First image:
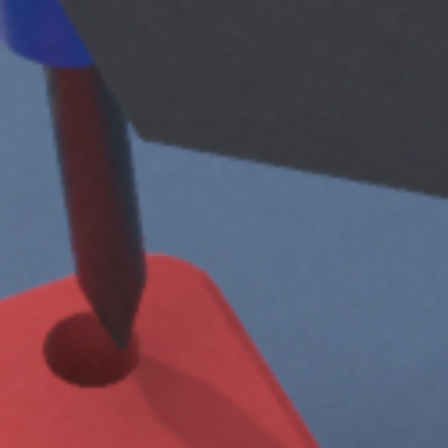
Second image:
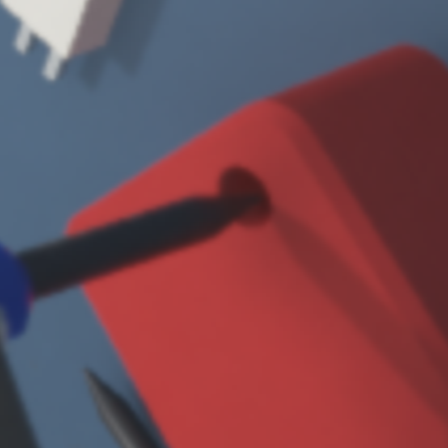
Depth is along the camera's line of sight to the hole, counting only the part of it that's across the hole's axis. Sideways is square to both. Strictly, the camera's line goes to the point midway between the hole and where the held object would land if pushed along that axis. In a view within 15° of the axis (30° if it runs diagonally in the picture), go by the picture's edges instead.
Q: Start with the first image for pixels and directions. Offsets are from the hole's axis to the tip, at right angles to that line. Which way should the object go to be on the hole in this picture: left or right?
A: left
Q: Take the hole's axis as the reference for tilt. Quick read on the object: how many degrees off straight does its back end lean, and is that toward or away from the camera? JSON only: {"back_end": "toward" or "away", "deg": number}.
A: {"back_end": "away", "deg": 3}
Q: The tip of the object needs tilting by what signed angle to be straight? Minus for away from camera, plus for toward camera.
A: -3°
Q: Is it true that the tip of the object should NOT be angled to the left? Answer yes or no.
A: no
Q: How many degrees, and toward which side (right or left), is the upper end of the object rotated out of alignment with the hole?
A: 6° to the left
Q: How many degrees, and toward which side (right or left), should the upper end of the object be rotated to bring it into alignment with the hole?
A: 6° to the right
